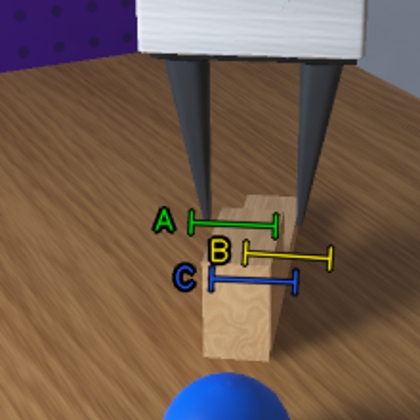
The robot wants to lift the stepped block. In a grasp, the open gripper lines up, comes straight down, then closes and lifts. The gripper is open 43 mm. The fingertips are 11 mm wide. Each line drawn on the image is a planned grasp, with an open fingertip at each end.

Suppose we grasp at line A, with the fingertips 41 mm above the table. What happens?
A finger hits the stepped block on the way in.
